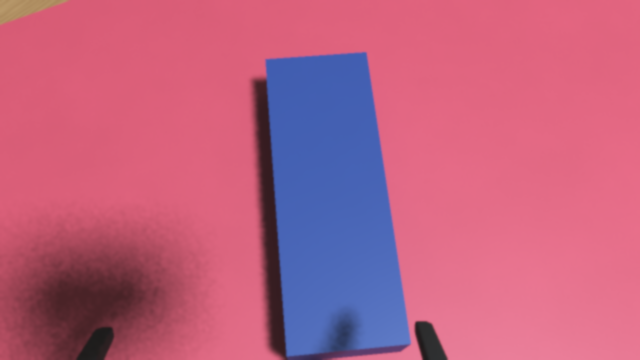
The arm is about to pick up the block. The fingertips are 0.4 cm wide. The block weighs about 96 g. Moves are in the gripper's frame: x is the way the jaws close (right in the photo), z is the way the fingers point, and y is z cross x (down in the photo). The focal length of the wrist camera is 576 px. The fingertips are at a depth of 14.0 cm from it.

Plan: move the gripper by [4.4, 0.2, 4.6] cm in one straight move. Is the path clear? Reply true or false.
true

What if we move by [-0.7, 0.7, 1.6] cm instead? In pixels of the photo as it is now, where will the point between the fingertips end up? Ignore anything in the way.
[242, 312]

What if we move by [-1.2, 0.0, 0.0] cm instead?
[216, 330]

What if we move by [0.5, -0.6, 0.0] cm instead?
[285, 309]
